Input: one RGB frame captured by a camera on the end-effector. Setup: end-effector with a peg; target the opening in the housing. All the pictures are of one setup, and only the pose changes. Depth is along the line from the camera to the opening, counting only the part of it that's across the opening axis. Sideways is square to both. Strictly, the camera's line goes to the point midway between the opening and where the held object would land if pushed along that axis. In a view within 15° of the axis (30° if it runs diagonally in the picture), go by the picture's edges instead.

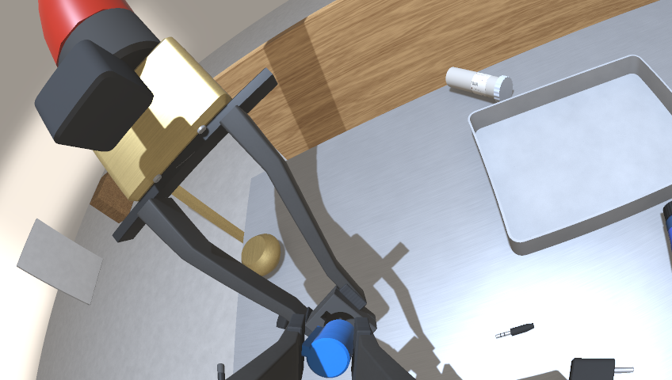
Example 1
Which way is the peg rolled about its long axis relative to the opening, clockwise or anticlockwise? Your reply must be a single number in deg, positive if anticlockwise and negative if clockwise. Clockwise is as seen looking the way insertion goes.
26

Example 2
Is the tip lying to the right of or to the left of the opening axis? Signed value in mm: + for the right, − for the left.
0.1

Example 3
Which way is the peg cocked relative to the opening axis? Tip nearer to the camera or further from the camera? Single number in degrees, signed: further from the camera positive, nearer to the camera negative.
3

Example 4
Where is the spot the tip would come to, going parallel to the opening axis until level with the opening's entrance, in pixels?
[340, 327]

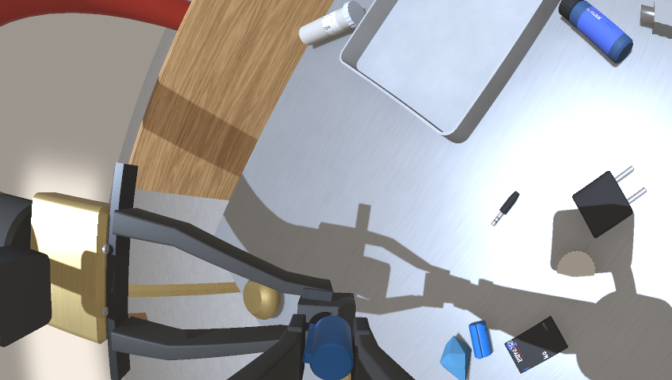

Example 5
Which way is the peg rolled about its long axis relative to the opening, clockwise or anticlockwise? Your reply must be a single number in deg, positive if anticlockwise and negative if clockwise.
-9

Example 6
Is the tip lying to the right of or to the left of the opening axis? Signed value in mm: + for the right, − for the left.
3.1

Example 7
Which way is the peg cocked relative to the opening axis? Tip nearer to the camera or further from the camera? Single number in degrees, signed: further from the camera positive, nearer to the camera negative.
0

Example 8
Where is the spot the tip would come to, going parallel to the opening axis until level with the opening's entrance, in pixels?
[332, 324]

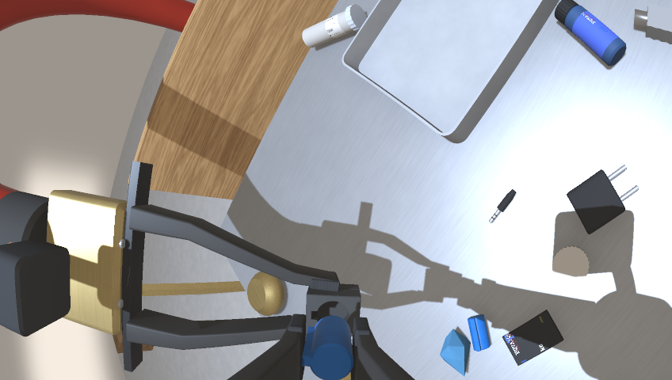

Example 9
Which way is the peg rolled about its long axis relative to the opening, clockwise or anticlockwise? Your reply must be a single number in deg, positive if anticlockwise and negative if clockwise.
0

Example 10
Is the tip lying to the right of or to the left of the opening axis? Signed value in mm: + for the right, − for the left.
0.0

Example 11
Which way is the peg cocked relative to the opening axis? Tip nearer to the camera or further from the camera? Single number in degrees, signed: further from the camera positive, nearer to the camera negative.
0

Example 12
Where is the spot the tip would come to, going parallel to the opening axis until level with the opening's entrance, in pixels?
[332, 316]

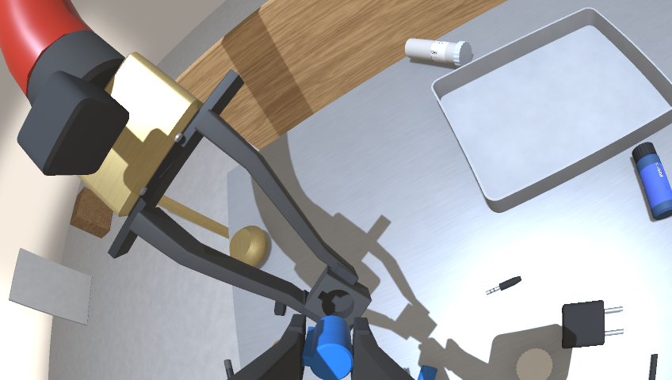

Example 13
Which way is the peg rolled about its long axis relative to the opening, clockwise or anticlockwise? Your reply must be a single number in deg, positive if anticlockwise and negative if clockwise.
29

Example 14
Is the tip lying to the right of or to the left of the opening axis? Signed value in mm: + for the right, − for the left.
-2.5

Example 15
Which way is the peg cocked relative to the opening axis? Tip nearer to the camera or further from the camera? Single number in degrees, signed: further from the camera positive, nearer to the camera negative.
0

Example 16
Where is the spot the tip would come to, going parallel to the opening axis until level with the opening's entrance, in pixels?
[332, 313]

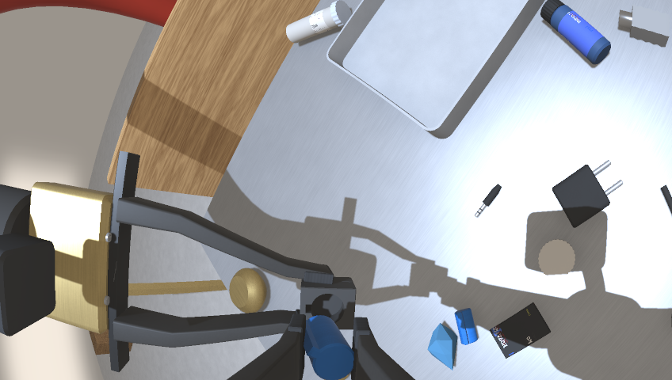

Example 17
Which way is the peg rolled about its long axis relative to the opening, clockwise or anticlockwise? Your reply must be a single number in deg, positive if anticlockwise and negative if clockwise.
-30

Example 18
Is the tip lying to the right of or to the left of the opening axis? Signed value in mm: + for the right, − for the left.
-4.8

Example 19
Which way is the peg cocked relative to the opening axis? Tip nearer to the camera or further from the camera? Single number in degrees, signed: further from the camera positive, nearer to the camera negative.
-1

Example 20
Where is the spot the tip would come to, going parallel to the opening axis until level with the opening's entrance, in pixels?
[318, 317]

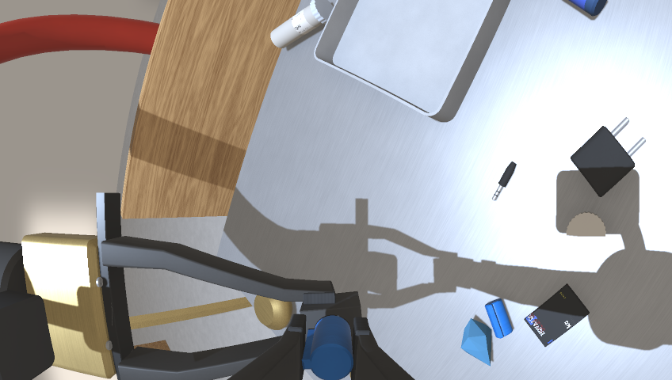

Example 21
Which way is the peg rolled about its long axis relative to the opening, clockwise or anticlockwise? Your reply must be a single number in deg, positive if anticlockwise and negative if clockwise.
0

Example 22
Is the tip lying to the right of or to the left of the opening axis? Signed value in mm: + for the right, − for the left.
0.0

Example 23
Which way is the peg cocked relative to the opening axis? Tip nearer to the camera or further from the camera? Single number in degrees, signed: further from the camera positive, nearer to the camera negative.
0

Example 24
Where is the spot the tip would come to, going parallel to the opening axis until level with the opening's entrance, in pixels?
[332, 331]

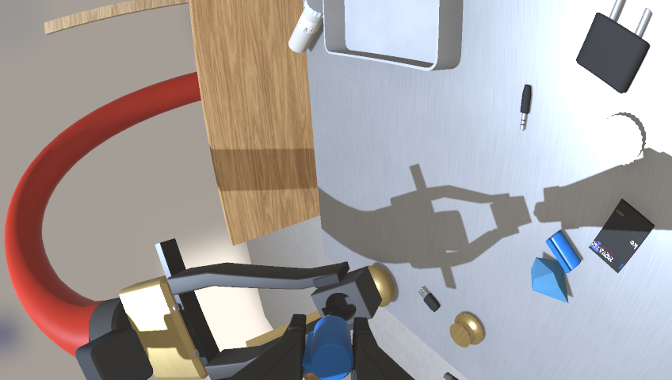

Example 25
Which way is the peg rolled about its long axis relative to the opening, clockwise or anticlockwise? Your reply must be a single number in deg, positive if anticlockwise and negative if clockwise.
-8

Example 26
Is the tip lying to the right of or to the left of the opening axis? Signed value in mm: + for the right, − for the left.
3.6

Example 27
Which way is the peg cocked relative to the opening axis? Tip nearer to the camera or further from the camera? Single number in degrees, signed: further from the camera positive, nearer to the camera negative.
17

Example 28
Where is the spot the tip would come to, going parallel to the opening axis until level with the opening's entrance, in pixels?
[349, 307]

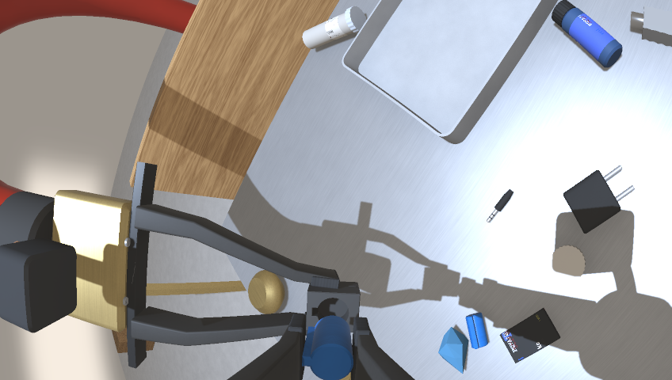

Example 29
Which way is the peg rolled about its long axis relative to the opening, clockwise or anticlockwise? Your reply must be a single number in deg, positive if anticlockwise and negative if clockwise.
0

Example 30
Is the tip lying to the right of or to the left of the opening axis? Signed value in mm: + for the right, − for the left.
0.0

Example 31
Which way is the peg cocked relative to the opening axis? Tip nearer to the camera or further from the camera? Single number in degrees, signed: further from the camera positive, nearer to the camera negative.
0

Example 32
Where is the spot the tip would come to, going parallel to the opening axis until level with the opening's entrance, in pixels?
[332, 312]
